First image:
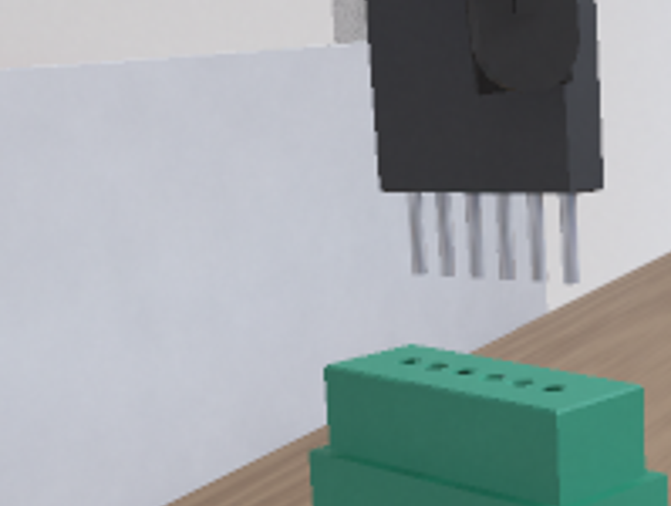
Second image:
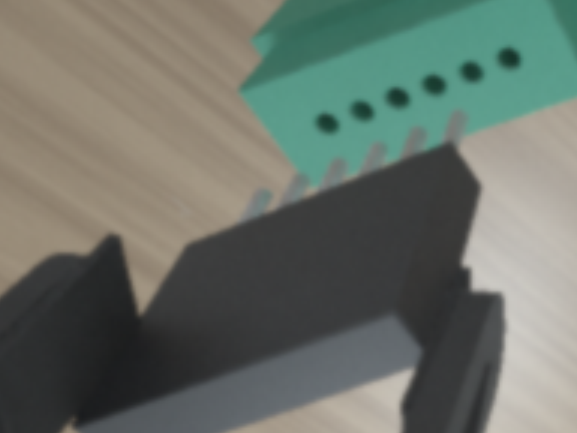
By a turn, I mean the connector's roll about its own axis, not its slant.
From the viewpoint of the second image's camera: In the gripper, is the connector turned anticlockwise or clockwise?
anticlockwise
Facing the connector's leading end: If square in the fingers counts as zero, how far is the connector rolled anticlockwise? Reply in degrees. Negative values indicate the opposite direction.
-28
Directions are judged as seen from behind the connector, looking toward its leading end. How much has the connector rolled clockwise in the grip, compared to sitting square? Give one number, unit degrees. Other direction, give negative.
-28
